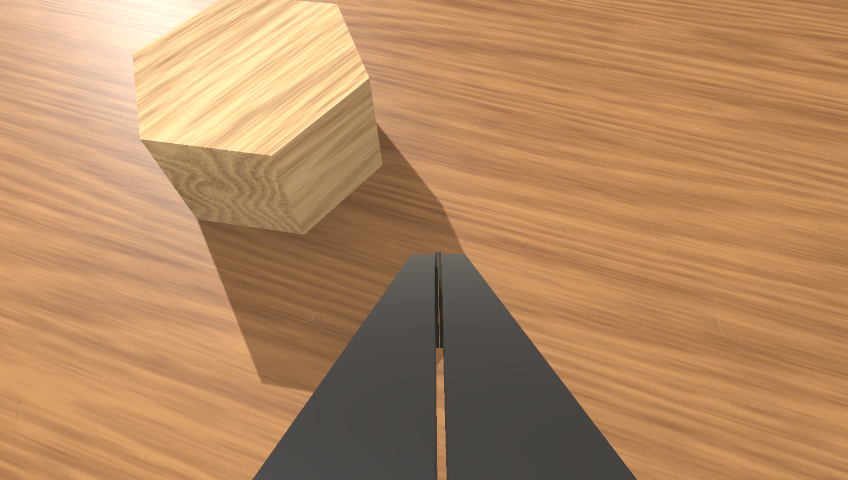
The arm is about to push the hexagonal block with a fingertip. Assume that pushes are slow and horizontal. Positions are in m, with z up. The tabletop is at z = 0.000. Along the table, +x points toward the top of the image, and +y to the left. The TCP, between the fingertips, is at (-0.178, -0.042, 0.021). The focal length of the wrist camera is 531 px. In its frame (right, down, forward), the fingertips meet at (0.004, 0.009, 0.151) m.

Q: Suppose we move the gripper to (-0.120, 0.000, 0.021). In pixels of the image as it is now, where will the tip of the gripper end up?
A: (313, 123)

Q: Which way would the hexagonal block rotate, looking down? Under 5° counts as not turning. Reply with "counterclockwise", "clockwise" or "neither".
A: counterclockwise
